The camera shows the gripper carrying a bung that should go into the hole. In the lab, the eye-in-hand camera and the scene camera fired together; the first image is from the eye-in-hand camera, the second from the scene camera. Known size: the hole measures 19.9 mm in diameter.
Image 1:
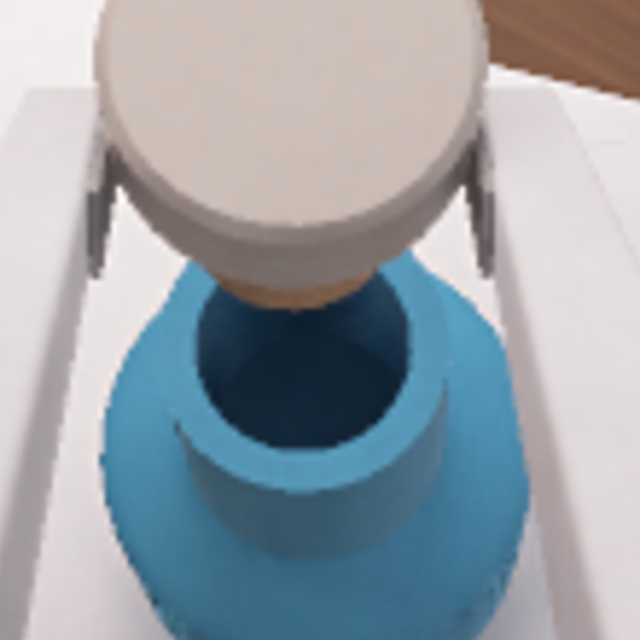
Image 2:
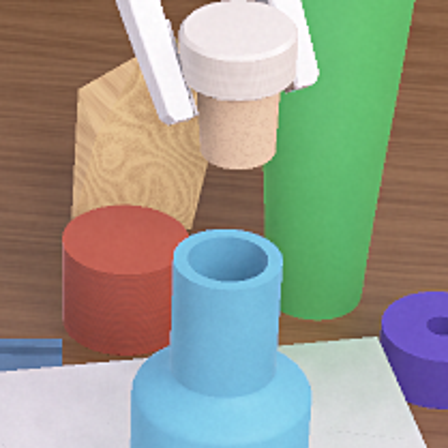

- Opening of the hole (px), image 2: (228, 259)
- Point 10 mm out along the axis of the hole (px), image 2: (229, 224)
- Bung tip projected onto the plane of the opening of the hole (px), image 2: (232, 264)
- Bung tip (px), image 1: (290, 203)
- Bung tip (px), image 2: (237, 149)
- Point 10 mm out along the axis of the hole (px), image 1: (298, 314)
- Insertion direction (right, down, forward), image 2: [-0.05, 0.77, 0.63]
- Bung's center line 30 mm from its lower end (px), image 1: (290, 63)
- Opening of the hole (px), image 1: (302, 345)
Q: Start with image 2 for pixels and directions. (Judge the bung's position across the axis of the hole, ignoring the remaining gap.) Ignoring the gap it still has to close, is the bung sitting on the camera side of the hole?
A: Yes
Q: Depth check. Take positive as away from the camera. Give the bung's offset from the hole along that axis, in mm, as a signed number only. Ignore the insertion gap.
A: -2.4
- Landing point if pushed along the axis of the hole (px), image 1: (305, 317)
